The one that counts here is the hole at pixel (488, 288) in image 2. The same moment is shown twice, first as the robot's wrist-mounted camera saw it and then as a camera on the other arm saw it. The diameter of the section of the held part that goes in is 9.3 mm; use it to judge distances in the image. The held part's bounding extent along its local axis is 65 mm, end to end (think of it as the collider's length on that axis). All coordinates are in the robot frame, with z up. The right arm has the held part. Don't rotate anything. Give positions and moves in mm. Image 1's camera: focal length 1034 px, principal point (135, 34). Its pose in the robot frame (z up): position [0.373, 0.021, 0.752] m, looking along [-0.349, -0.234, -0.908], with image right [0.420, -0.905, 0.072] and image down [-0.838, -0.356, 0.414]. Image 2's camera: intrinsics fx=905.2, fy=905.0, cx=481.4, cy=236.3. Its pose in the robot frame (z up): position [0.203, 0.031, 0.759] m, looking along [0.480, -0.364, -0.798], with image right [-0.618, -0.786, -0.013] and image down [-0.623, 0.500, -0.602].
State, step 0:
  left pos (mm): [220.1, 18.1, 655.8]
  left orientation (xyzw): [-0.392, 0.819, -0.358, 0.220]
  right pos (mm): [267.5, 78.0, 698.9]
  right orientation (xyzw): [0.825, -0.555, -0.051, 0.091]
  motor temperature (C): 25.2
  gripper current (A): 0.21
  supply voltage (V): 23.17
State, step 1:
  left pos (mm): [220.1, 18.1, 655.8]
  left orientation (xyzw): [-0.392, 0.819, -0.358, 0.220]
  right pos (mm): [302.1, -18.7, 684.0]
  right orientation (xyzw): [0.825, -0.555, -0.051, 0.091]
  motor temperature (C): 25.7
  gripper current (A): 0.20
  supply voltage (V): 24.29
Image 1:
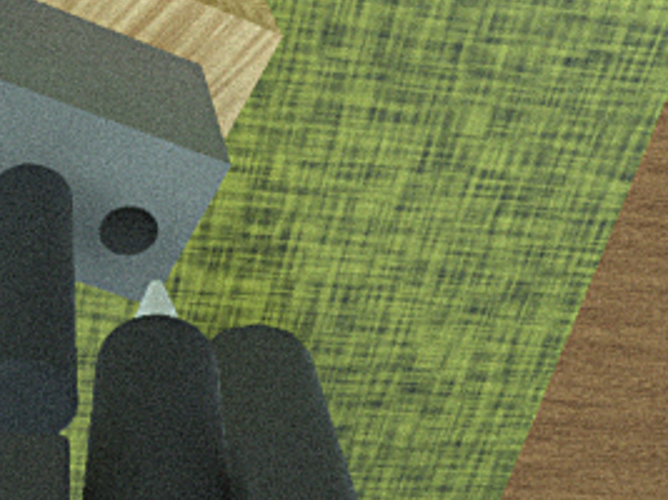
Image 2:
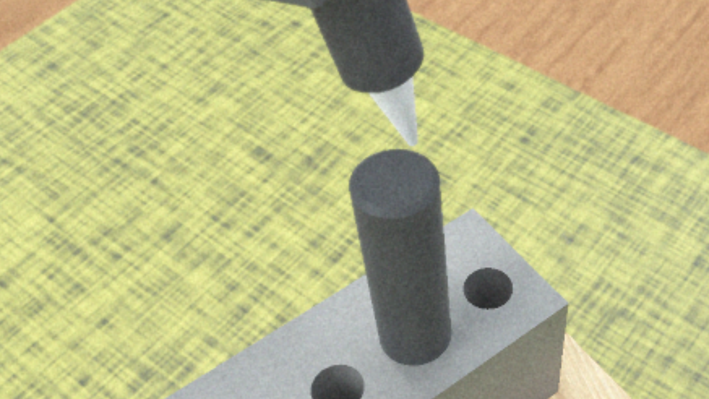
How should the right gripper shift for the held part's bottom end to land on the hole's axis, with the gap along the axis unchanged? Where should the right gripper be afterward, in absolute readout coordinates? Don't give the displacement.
[287.6, -23.8, 684.0]

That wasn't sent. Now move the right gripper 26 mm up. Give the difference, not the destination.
[0.0, 0.0, 26.0]
